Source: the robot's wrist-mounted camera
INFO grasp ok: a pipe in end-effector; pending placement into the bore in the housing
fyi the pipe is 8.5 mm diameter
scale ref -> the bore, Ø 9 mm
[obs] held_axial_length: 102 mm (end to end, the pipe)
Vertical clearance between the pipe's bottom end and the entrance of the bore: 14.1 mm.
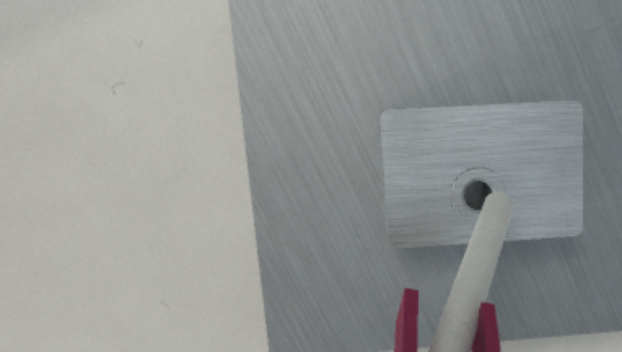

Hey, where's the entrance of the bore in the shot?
(479, 196)

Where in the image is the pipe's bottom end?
(498, 205)

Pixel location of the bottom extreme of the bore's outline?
(479, 210)

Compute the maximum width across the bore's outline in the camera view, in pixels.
29

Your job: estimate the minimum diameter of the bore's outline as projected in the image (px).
28

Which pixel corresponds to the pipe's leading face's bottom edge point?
(499, 218)

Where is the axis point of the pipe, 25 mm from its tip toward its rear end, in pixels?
(484, 247)

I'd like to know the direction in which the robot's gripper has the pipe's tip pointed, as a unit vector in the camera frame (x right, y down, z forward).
[0.20, -0.54, 0.82]

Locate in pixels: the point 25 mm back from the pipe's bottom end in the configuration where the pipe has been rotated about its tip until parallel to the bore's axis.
(516, 217)

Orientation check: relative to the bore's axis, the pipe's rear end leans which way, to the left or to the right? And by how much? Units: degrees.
18° left

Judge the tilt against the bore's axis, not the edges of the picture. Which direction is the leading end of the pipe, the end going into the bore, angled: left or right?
right

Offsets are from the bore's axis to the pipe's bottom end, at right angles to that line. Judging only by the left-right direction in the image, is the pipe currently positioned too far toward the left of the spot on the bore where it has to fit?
No

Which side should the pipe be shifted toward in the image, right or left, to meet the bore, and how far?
Left, 3.6 mm

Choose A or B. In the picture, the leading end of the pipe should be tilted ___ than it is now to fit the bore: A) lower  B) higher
A
